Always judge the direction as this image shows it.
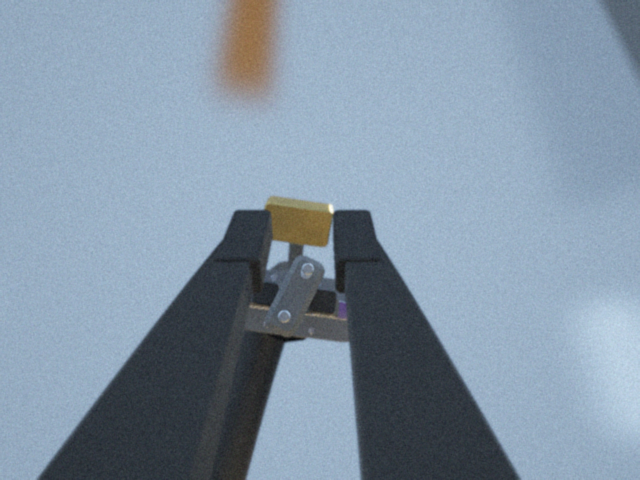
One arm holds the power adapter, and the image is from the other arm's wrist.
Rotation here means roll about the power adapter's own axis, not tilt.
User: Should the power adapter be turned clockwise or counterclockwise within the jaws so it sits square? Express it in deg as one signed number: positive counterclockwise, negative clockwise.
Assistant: 19
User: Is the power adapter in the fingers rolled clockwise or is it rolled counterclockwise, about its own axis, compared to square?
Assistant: Clockwise
